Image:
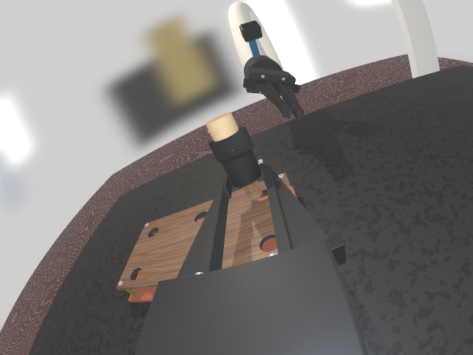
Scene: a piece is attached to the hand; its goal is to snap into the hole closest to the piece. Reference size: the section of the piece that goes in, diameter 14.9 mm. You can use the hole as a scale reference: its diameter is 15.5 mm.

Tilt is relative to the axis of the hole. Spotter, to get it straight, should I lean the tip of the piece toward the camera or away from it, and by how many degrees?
Away from the camera, 3°
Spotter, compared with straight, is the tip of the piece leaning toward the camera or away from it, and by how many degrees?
Toward the camera, 3°
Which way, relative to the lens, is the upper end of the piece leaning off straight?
Away from the lens
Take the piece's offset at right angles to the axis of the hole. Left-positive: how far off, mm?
6.2 mm
